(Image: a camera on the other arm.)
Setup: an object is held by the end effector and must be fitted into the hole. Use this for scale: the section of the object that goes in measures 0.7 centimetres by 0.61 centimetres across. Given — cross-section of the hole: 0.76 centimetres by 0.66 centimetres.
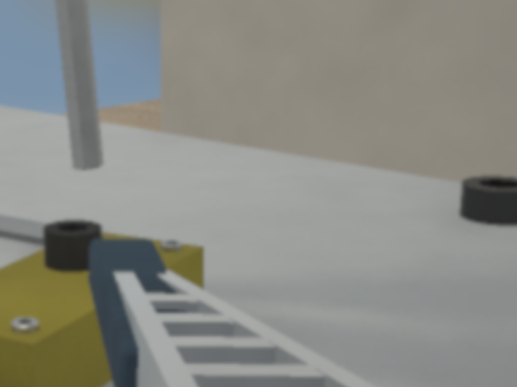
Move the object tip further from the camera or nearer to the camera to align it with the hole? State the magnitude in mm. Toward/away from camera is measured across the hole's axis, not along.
1.5 mm nearer
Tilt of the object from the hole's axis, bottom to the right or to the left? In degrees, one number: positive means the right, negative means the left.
5
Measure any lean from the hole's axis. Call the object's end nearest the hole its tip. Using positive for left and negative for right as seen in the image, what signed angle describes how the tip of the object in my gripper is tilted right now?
-5°
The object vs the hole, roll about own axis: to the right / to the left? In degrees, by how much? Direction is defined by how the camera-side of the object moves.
Unclear from this view: probably between 30° left and 1° right. I'd look again from closer, or from another side.
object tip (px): (88, 167)
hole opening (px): (72, 227)
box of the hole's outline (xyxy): [57, 223, 87, 231]
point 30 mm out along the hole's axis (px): (69, 92)
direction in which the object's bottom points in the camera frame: [0.12, 0.97, 0.21]
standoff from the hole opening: 13.1 mm
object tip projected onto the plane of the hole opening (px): (89, 225)
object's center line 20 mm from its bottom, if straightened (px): (86, 75)
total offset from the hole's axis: 4.1 mm
